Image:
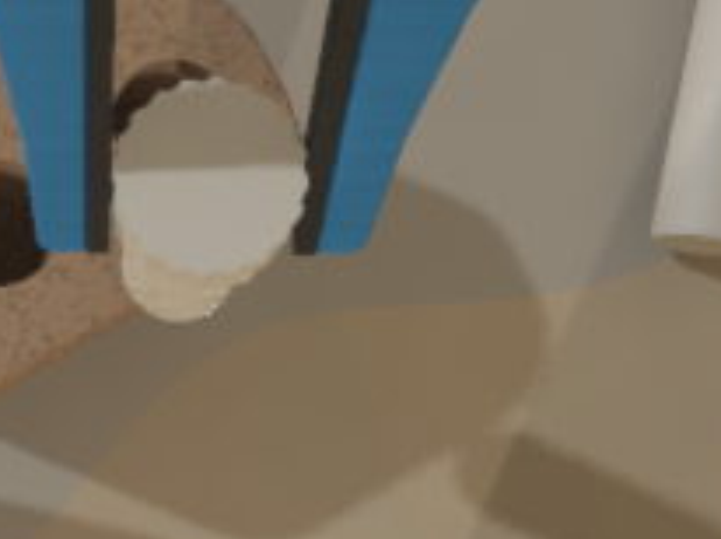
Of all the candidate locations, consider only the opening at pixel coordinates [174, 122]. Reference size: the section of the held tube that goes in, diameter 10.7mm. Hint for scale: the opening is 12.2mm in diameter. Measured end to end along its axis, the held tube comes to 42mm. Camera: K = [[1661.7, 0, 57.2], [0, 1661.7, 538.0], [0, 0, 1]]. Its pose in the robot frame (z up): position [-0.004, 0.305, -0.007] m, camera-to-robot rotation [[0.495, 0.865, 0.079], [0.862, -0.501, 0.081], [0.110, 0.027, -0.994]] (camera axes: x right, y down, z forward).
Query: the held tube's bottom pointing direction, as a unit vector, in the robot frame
[0.07, 0.11, -0.99]
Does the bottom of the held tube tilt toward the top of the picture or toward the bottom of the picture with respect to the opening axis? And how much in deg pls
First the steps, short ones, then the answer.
Bottom at (178, 264)
30 mm back along its center line: (198, 207)
If it were straight, that would be at (251, 210)
The difference has a component of 2.4 px toward the top of the picture
At about 13.4 px/mm, that's 2.4 / 13.4 = 0.2 mm
Its back end leans asin(0.2 / 30) = 0° that way
Answer: 0 deg
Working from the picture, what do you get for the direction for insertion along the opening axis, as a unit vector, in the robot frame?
[0.00, 0.00, -1.00]
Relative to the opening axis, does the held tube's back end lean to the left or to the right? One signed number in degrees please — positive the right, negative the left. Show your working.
Bottom at (178, 264)
30 mm back along its center line: (198, 207)
If it were straight, that would be at (251, 210)
The difference has a component of 51.9 px to the left
At about 13.1 px/mm, that's 51.9 / 13.1 = 4.0 mm
Its back end leans asin(4.0 / 30) = 8° that way, so its bottom points to the right
Answer: -8
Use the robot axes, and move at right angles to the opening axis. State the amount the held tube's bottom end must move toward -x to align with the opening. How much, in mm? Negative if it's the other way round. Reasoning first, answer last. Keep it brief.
Move to the right ≈ 0.6 mm, along [0.50, 0.87, 0.00]
Move toward the bottom of the picture ≈ -14.4 mm, along [0.87, -0.50, 0.00]
x: 0.6 × 0.5 + -14.4 × 0.87 = -12.2 mm
Answer: 12.2
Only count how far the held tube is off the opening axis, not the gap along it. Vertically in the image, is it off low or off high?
Low
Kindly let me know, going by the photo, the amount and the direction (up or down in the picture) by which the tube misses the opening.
Down, 14.4 mm
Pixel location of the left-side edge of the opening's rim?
(111, 121)
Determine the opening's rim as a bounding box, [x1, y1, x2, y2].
[112, 59, 235, 185]
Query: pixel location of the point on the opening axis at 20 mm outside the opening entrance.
(217, 70)
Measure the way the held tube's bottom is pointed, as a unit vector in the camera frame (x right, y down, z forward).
[0.02, -0.02, 1.00]
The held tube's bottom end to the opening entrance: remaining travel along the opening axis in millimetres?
5.6 mm
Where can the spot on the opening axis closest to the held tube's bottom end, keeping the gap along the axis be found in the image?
(185, 109)
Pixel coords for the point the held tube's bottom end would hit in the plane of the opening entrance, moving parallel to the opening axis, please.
(168, 272)
